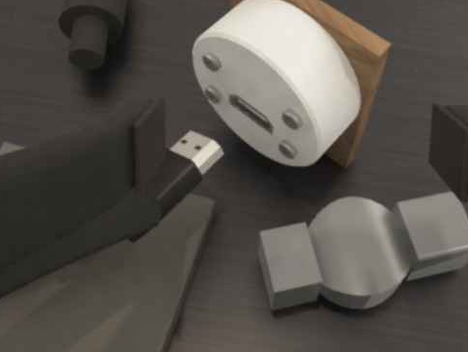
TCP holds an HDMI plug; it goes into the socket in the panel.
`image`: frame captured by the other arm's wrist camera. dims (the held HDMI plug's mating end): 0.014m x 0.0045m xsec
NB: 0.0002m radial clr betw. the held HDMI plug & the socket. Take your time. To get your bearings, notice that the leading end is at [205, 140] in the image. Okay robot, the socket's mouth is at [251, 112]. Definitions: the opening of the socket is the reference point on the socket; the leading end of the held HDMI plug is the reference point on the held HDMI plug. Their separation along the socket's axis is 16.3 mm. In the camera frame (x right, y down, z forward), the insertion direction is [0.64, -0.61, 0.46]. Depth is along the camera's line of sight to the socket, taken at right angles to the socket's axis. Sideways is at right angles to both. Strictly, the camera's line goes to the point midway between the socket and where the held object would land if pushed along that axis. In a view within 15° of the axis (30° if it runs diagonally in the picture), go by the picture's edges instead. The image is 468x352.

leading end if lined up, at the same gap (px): [212, 149]
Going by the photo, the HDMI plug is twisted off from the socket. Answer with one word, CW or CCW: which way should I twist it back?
CW
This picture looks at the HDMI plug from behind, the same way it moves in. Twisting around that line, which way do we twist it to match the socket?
Clockwise.
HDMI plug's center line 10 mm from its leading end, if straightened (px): [179, 164]
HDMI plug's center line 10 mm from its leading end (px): [179, 164]
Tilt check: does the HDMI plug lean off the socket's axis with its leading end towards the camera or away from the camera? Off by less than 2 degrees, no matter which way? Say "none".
none
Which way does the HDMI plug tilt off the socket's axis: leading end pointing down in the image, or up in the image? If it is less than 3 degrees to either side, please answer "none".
none
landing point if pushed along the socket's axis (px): [244, 103]
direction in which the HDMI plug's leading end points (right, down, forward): [0.64, -0.61, 0.47]
